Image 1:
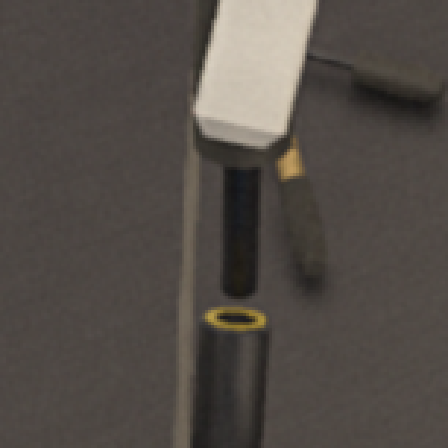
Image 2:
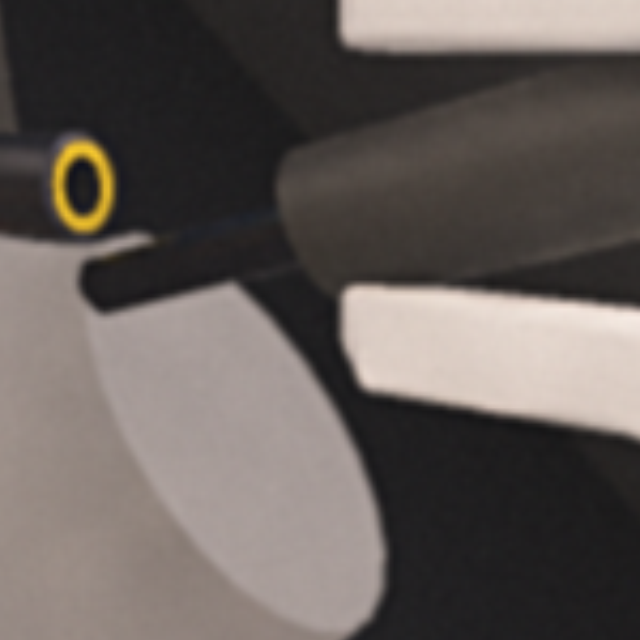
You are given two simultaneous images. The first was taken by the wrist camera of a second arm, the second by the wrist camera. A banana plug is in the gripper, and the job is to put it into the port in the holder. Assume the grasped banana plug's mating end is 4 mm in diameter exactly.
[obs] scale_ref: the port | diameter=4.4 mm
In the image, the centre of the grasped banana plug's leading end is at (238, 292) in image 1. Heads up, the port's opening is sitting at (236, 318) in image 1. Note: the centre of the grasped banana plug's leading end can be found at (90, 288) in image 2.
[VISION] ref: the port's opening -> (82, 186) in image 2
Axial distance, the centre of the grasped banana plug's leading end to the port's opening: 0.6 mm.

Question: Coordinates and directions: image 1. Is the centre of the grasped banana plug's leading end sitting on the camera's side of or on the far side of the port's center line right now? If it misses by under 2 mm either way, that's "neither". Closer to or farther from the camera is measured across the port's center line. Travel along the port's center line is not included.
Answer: far side
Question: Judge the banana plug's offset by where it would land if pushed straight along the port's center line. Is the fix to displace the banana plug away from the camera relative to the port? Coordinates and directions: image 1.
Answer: No
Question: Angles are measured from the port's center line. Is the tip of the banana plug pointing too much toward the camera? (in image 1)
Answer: No
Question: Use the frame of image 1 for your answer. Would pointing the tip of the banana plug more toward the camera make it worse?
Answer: No
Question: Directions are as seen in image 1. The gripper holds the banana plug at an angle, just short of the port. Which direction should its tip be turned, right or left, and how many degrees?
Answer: Left, 2 degrees
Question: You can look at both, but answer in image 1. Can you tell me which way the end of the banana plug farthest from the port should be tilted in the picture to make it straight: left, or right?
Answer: Right
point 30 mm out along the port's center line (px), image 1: (258, 25)
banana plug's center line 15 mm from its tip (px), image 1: (241, 168)
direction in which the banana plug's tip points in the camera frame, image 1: [-0.04, 0.90, 0.42]
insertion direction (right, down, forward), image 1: [-0.08, 0.99, 0.14]
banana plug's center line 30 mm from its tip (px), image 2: (514, 175)
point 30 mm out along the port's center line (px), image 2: (517, 206)
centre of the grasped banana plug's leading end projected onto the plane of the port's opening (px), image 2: (83, 288)
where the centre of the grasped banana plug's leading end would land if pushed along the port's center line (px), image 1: (238, 297)
